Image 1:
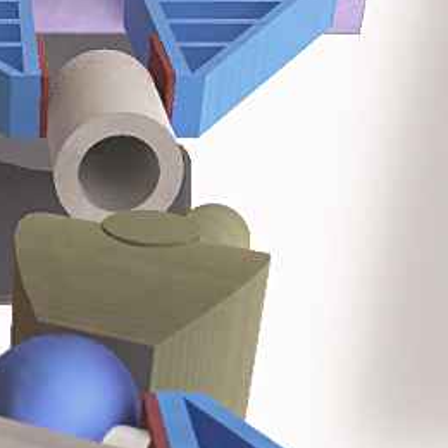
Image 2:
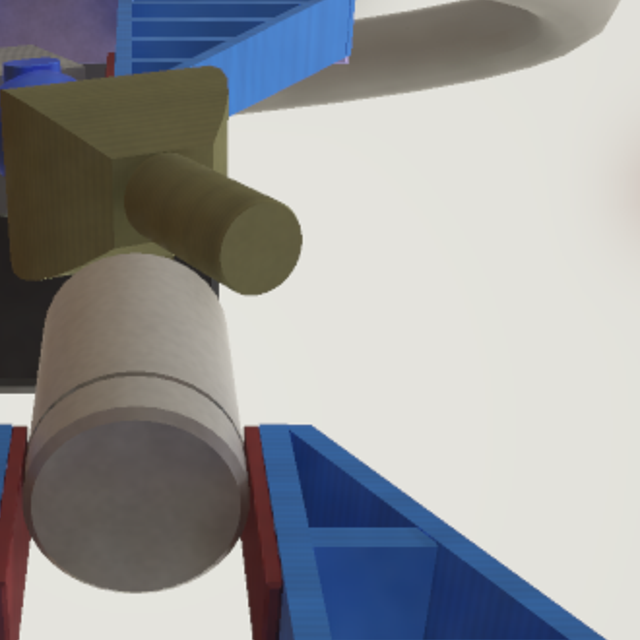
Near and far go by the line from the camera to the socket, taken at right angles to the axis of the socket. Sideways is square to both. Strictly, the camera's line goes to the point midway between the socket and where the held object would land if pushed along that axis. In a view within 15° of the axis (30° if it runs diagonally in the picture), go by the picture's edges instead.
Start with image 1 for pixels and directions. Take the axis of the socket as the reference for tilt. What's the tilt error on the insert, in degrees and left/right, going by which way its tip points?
21.9° right
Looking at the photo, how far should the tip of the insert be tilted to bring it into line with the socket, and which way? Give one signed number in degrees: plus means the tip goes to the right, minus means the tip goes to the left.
-21.9°
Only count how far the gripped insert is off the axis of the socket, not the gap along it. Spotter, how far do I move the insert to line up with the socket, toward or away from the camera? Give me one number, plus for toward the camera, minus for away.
+8.4 mm
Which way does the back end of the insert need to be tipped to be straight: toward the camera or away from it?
The back end needs to be tipped away from the camera.
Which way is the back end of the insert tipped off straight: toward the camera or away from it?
The back end is tipped toward the camera.
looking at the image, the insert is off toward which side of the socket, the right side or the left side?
the right side
